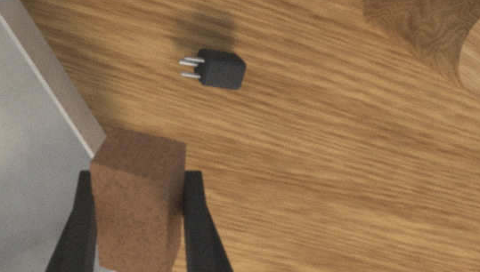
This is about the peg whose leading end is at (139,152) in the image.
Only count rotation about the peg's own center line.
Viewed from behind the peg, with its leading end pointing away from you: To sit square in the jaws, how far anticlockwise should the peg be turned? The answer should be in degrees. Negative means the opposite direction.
-20
